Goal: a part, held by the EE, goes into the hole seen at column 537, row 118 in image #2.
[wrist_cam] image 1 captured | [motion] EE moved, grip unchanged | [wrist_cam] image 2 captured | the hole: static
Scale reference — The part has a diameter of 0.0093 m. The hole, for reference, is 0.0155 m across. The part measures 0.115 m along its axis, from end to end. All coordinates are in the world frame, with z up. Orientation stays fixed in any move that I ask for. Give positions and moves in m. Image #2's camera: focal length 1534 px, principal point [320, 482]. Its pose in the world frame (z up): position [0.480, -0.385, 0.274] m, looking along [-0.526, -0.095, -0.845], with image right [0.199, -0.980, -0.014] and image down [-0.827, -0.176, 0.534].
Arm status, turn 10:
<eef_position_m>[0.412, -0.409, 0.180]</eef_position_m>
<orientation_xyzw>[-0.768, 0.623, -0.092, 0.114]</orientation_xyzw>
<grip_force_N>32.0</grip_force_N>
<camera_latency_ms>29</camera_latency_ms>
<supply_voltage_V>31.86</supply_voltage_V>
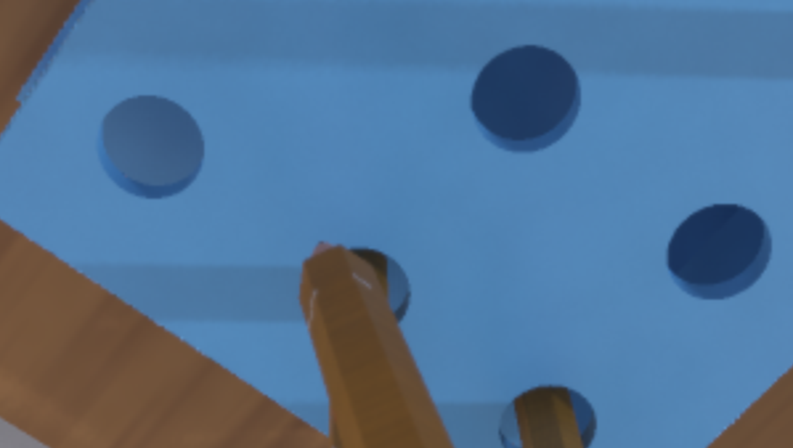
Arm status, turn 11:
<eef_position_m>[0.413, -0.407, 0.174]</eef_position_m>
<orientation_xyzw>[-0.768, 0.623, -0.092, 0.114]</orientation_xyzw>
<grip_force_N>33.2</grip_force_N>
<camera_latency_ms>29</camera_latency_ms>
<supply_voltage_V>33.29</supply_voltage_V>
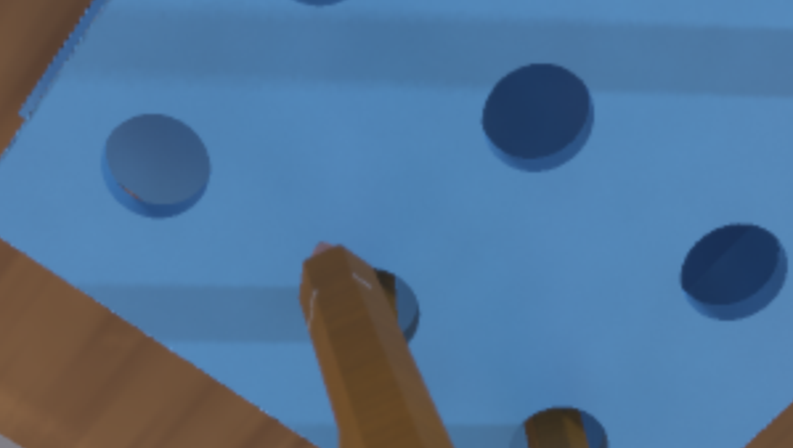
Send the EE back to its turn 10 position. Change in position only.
[-0.001, -0.002, 0.006]
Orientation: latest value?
[-0.768, 0.623, -0.092, 0.114]
